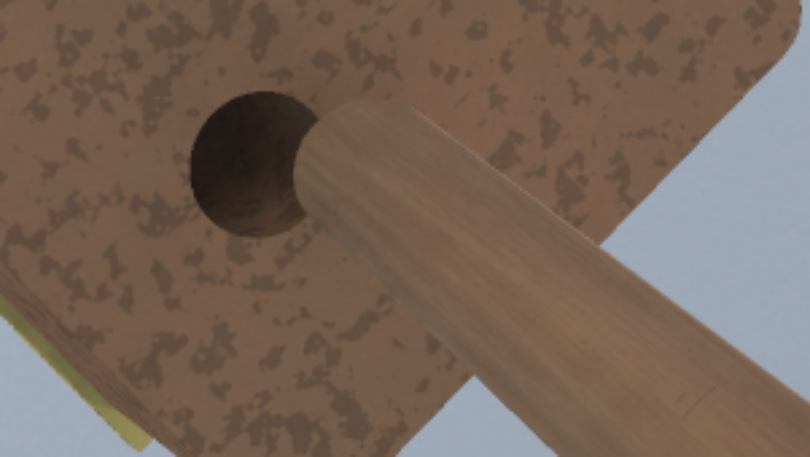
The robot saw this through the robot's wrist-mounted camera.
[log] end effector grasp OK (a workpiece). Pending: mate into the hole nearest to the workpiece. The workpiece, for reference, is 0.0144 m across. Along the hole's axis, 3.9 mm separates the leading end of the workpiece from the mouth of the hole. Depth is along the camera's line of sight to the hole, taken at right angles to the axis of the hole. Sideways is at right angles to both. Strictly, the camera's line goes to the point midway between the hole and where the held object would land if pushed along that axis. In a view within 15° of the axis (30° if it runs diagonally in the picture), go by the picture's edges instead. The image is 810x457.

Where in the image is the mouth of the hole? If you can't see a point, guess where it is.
(260, 165)
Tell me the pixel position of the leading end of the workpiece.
(359, 161)
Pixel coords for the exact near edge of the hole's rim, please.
(196, 137)
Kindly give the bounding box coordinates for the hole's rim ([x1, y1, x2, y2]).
[189, 91, 330, 237]
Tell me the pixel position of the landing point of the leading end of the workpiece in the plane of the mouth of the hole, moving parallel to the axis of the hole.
(338, 152)
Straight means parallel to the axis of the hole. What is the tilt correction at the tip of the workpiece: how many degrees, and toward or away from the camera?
3° toward the camera
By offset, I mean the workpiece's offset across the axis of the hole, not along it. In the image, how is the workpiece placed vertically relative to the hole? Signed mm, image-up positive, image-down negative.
+4.1 mm
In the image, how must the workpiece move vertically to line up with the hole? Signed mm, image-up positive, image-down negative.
-4.1 mm
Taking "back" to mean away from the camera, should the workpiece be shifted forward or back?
forward
